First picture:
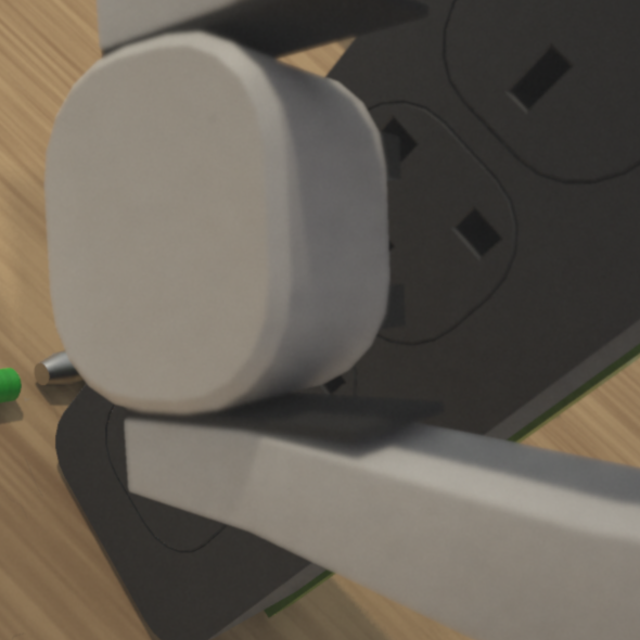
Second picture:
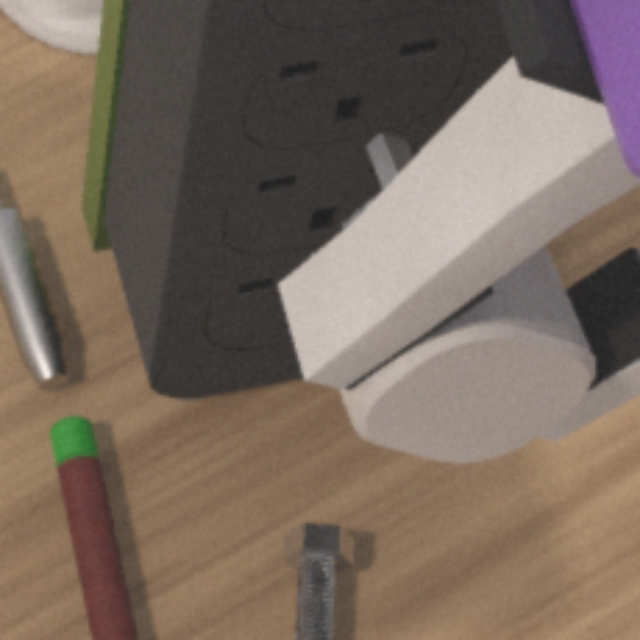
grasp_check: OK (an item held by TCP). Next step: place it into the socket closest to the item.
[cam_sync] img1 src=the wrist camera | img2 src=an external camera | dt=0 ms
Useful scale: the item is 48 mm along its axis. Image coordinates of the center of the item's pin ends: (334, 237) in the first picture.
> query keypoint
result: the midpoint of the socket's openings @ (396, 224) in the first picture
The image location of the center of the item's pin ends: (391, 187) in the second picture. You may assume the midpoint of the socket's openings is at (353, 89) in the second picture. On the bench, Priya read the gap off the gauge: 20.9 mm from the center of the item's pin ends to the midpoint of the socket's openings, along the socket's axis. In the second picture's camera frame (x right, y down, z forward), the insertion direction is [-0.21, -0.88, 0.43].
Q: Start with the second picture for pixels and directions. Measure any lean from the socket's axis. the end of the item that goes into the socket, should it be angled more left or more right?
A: right
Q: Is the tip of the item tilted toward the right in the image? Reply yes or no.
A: no
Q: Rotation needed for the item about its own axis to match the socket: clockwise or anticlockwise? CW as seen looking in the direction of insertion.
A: Anticlockwise
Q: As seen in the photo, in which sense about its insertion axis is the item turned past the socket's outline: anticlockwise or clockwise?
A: clockwise
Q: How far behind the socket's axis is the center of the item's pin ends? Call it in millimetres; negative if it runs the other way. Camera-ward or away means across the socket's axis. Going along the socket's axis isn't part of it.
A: 1
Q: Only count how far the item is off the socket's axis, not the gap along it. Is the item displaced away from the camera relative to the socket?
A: Yes
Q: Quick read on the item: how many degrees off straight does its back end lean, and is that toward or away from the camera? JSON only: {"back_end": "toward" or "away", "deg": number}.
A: {"back_end": "toward", "deg": 6}
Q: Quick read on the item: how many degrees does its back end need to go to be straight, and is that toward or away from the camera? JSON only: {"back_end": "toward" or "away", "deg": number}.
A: {"back_end": "away", "deg": 6}
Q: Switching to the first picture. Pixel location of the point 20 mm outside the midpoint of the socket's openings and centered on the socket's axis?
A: (334, 228)
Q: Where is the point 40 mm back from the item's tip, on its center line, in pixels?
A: (185, 230)
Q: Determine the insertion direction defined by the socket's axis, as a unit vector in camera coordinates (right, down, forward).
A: [0.70, -0.12, 0.71]
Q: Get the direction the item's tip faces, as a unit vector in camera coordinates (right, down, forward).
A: [0.62, -0.07, 0.78]
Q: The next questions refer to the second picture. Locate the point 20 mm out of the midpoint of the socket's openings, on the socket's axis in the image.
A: (383, 182)
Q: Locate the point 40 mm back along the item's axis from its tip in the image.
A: (463, 366)
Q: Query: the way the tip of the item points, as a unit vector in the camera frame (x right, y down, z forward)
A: [-0.23, -0.82, 0.53]
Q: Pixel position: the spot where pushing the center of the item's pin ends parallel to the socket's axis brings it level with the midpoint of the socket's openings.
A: (360, 90)
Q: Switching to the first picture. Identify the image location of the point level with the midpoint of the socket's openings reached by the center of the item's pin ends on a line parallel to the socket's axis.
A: (399, 233)
